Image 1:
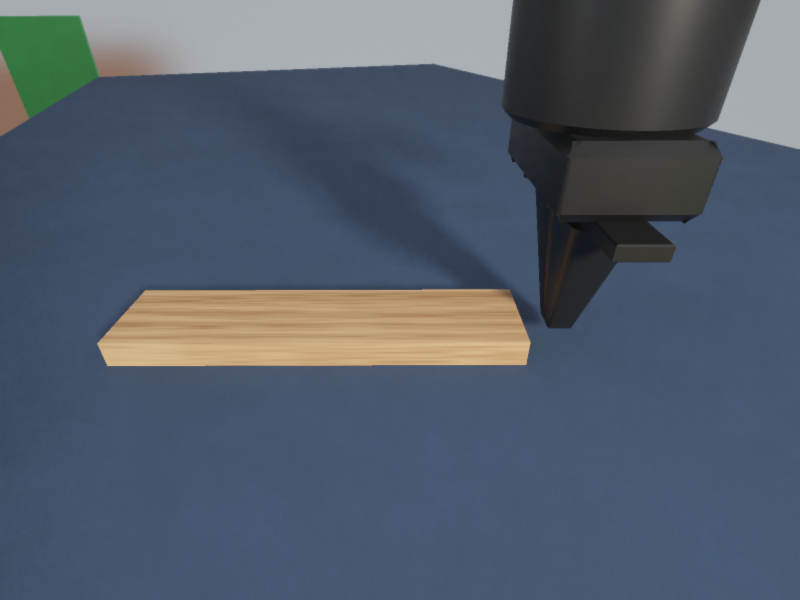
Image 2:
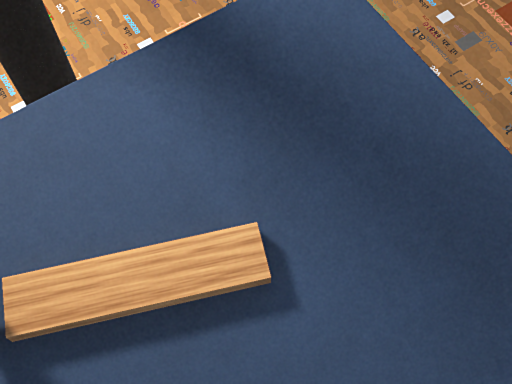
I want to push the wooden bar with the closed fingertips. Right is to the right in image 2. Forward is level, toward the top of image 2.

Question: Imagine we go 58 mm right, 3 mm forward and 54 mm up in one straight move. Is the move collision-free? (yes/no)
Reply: yes
